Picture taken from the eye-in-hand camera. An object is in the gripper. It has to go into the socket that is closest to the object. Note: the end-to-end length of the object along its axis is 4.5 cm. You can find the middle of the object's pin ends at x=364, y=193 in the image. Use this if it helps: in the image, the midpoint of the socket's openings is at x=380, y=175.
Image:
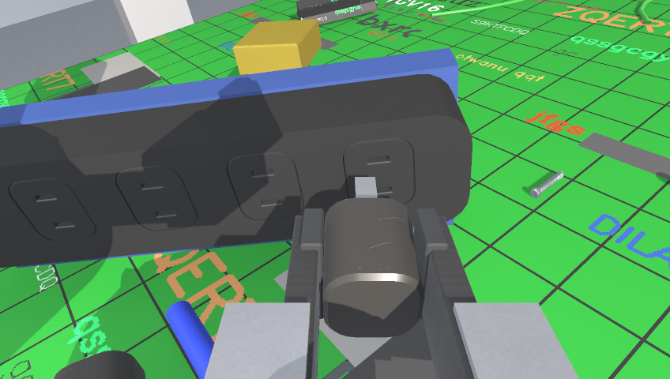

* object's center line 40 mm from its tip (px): x=371, y=293
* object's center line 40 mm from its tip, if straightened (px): x=371, y=293
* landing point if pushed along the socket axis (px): x=363, y=182
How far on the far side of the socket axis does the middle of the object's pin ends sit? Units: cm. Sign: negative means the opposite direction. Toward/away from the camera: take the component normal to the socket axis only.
0.2
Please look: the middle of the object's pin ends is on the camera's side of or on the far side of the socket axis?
far side
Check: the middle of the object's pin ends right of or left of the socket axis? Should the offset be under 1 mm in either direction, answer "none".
left
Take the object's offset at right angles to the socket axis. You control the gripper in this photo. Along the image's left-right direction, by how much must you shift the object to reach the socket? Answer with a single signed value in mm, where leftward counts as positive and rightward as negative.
-6 mm
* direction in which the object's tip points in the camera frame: [0.00, -0.63, 0.78]
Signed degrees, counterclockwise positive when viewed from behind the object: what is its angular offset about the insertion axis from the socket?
-7.9
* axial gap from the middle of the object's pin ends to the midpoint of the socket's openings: 0.6 cm
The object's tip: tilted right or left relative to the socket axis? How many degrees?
0.0 degrees
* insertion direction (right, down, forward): [0.00, -0.62, 0.78]
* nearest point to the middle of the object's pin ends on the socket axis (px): x=381, y=186
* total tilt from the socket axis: 0.3 degrees
